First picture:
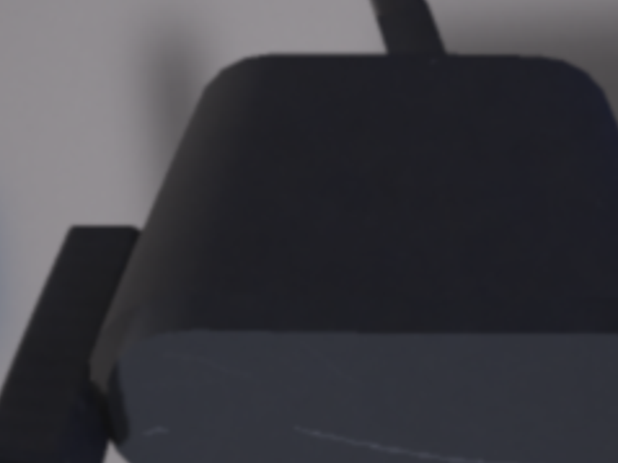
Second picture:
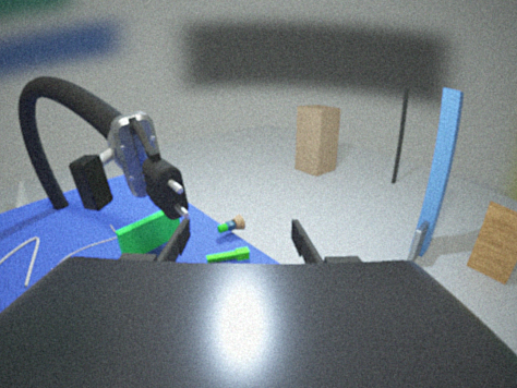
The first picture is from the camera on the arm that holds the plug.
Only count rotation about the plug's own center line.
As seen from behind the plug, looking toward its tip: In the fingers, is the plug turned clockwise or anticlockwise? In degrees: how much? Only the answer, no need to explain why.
0°
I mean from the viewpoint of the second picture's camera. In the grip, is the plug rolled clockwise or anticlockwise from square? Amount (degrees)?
0°
